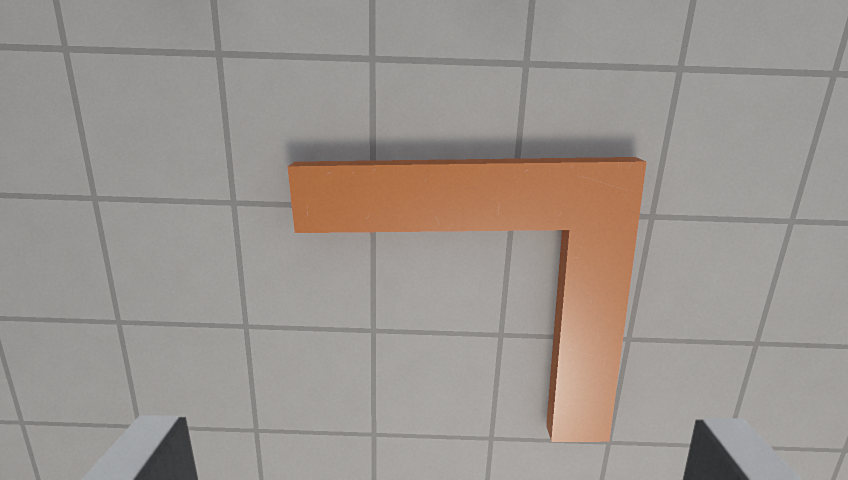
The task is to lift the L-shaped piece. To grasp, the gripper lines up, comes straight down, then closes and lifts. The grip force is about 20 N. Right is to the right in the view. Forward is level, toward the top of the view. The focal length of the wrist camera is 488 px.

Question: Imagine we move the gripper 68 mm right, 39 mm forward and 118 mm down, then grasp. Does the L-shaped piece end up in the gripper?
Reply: No

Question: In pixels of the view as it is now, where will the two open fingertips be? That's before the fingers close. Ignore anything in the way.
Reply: [487, 156] and [728, 156]

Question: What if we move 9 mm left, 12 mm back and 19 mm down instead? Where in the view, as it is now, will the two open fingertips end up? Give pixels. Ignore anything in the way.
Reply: [202, 438] and [597, 440]

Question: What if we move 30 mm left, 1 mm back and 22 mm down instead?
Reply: [112, 389] and [509, 391]

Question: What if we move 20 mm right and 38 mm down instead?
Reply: [336, 352] and [693, 354]
